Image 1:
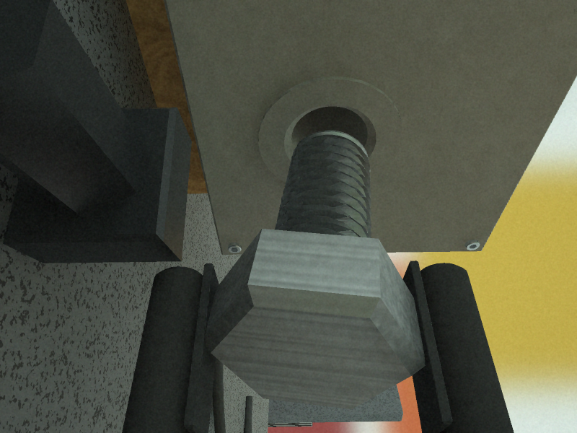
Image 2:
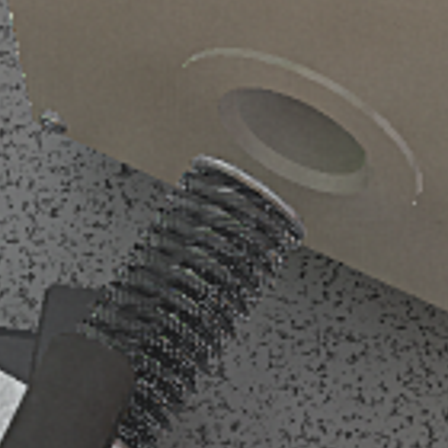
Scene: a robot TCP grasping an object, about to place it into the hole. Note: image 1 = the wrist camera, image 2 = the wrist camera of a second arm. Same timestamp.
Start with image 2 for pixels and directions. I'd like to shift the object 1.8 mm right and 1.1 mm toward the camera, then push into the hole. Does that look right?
Not yet. Tilt the object's tail end 6° right and 9° toward the camera, pivoting on its leading end. Then make that move, and slide it straight in.

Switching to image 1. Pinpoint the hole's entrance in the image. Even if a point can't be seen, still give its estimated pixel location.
(329, 143)

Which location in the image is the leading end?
(330, 162)

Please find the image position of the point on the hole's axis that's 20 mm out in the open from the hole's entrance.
(335, 197)

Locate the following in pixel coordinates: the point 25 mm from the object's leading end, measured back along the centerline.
(322, 231)

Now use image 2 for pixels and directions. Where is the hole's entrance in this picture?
(294, 142)

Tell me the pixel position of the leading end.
(251, 194)

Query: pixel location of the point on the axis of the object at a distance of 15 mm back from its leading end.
(192, 279)

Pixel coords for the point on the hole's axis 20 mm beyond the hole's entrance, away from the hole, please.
(231, 255)

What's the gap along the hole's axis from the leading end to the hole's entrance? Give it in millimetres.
9.9 mm

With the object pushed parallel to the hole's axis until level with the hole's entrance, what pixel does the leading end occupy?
(282, 139)

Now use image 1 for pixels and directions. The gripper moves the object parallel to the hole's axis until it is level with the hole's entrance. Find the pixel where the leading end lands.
(327, 137)

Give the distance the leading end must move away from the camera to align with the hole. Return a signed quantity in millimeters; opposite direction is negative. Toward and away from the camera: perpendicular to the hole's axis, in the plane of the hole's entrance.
2.0

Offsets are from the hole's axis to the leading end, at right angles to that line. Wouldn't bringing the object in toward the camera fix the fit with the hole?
No
